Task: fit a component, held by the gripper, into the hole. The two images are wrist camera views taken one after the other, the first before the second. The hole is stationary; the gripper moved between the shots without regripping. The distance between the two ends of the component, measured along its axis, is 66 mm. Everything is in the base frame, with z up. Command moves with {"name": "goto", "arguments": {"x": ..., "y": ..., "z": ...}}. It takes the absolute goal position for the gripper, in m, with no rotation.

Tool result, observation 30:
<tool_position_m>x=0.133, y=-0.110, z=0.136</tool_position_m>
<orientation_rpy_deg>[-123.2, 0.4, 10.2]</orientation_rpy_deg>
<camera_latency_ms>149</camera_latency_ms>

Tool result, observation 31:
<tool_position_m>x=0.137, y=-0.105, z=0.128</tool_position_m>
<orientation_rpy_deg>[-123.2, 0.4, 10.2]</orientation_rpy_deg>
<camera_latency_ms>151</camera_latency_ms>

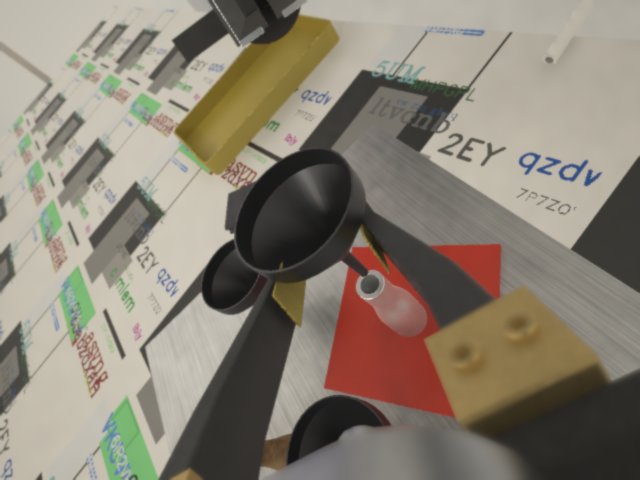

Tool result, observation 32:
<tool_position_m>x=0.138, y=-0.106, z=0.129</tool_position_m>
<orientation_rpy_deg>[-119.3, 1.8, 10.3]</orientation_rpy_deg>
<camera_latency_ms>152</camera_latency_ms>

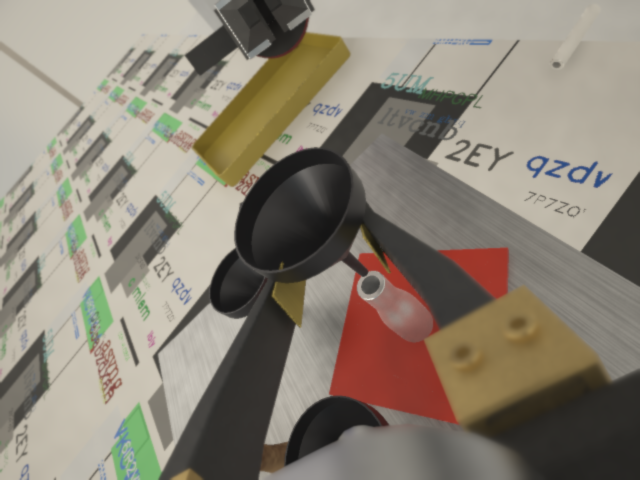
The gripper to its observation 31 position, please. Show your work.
Now at x=0.138, y=-0.106, z=0.129
Move by x=-0.001, y=0.001, z=-0.001
x: 0.138 - 0.001 = 0.137
y: -0.106 + 0.001 = -0.105
z: 0.129 - 0.001 = 0.128
Answer: {"name": "goto", "arguments": {"x": 0.137, "y": -0.105, "z": 0.128}}
